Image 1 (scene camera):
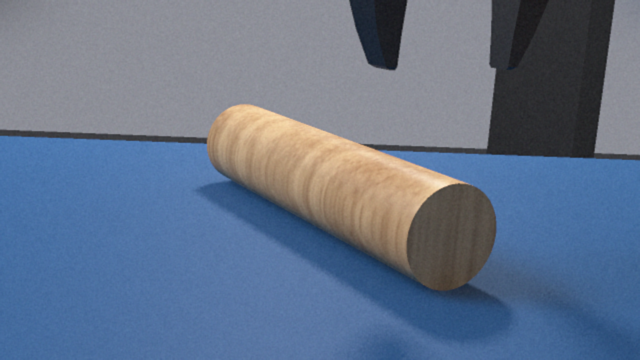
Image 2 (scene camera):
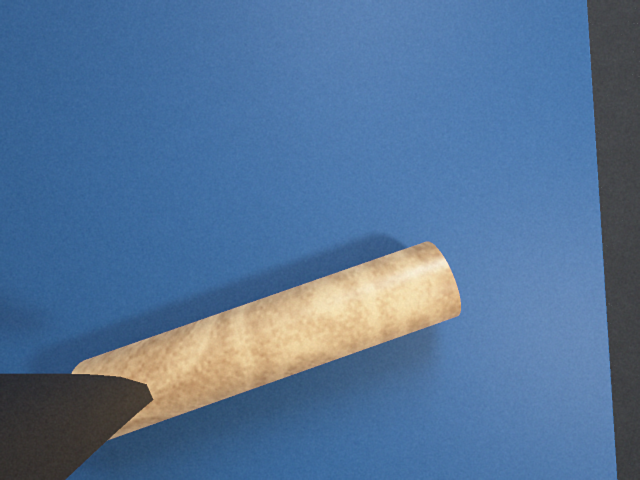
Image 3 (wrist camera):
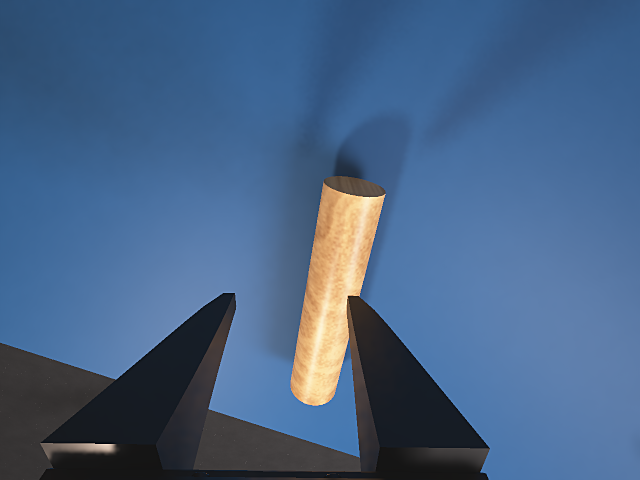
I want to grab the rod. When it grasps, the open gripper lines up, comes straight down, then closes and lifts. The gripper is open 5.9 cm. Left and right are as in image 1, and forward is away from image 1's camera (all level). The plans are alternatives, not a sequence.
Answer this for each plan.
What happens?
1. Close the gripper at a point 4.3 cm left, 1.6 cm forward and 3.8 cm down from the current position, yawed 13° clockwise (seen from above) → It slips out of the fingers as they lift.
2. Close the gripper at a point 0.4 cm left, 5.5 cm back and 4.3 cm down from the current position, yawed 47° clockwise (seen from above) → It slips out as the fingers close.
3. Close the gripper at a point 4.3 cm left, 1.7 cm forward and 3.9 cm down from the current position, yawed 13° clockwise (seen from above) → It slips out of the fingers as they lift.
